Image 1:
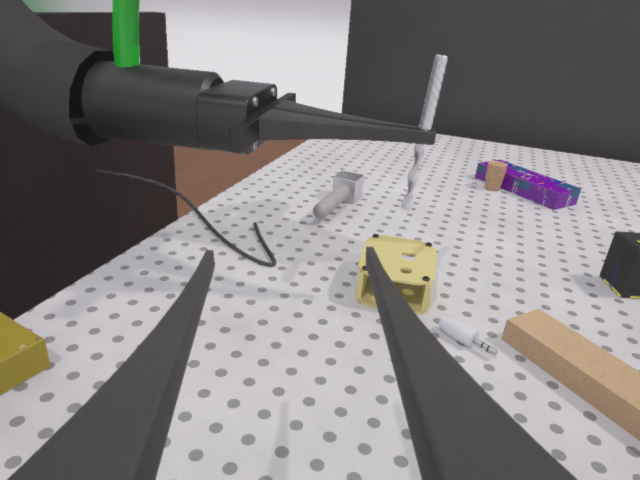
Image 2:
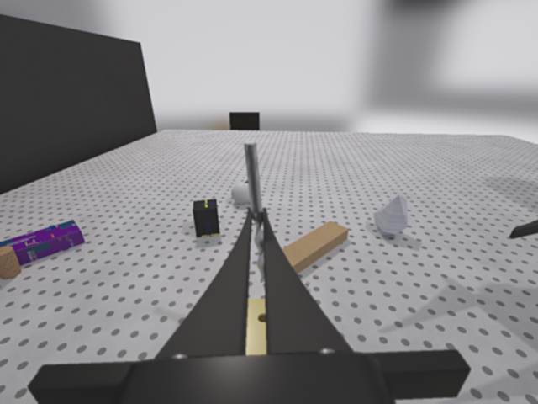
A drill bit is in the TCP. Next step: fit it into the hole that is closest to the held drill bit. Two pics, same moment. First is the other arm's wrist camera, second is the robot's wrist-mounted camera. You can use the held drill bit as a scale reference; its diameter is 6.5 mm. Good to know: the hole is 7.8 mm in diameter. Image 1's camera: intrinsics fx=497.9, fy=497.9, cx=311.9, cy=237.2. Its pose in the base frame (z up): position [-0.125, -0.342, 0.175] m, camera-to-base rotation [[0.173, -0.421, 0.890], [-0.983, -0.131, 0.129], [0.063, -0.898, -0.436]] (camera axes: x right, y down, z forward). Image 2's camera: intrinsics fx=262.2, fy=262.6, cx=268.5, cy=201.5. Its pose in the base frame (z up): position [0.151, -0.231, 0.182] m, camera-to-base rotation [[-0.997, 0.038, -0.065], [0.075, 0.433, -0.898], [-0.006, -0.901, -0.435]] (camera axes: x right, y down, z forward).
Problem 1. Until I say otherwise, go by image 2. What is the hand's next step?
Swing the drill bit's top 4 degrees right and 4 degrees closer to the camera, pivoting on its lower end. Shift the drill bit 1 mm left and 6 mm farther from the camera. Then slide it straight in.
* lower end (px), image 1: [405, 209]
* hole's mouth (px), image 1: [405, 270]
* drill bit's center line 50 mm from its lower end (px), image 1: [426, 121]
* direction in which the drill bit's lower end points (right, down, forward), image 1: [-0.15, 0.91, 0.39]
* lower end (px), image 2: [263, 279]
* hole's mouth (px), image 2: [263, 317]
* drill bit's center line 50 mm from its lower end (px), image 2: [256, 204]
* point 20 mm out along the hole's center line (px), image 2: [262, 296]
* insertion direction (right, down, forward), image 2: [0.01, 0.90, 0.43]
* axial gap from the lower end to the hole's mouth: 40 mm
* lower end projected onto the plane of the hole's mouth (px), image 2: [264, 324]
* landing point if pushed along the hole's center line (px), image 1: [396, 269]

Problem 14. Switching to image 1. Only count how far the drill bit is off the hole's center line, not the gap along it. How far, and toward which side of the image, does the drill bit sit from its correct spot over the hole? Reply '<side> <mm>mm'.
left 6mm
